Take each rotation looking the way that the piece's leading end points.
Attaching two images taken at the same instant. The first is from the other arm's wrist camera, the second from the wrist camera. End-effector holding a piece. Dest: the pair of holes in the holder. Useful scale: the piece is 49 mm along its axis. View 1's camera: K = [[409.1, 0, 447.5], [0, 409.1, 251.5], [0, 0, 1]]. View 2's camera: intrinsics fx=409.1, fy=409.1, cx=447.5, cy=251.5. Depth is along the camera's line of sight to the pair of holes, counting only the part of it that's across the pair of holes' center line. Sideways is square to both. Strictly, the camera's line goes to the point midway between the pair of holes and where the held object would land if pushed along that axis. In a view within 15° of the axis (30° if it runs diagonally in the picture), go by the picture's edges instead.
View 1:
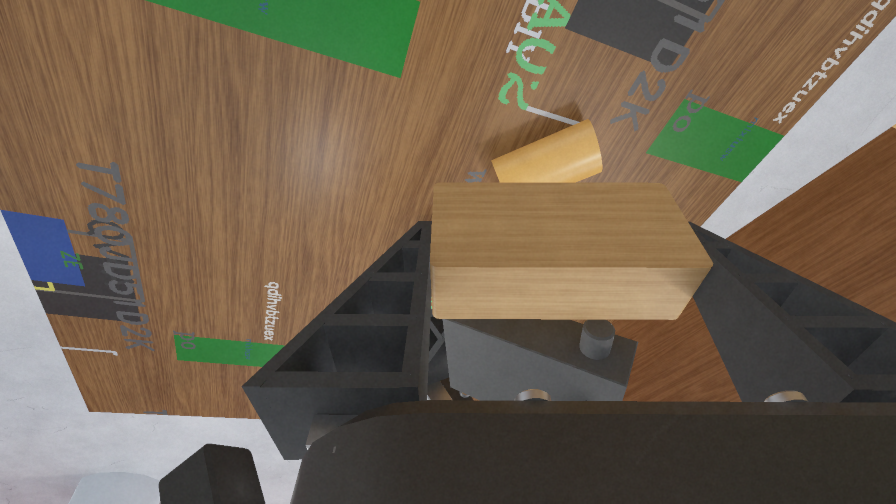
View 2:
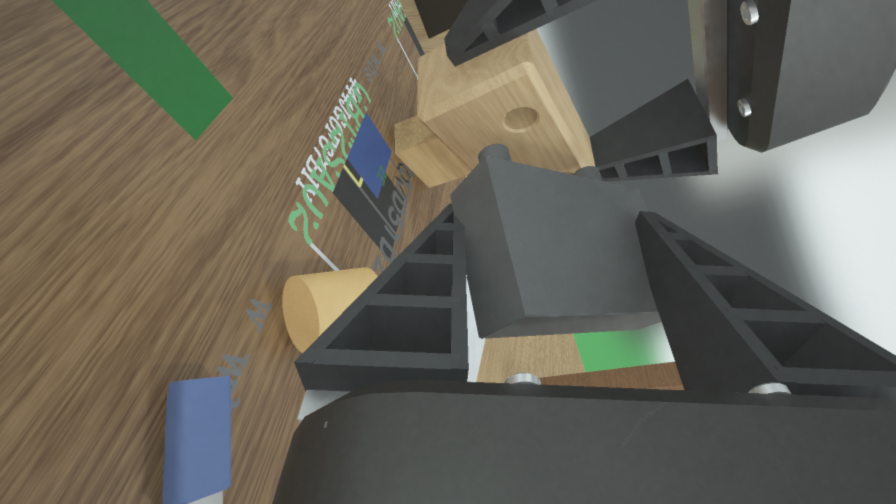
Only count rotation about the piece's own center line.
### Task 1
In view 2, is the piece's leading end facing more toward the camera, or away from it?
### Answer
Away

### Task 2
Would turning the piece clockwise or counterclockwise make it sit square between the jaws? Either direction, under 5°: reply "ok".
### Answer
Counterclockwise

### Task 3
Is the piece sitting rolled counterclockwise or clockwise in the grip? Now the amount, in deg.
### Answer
Clockwise, 28°
